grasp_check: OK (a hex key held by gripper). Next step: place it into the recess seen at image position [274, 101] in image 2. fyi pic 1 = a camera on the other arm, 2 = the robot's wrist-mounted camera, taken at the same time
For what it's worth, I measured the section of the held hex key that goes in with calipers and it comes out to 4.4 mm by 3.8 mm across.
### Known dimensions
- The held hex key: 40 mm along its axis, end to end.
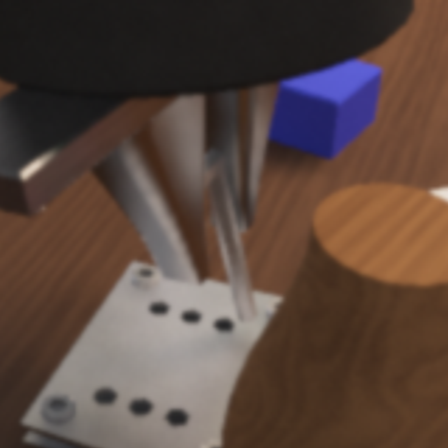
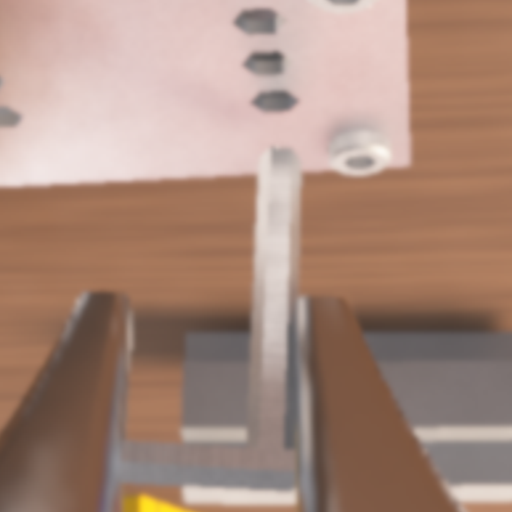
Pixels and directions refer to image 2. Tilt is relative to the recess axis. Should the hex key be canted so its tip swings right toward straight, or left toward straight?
Left

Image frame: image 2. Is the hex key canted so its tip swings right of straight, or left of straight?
Right

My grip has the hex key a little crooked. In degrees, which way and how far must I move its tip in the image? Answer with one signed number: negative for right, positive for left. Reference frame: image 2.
2°

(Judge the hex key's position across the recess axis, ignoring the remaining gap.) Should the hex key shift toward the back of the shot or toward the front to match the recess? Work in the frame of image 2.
Toward the front

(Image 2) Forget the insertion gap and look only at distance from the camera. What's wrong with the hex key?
Too far from the camera.

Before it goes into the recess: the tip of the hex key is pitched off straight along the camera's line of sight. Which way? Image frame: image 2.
Away from the lens
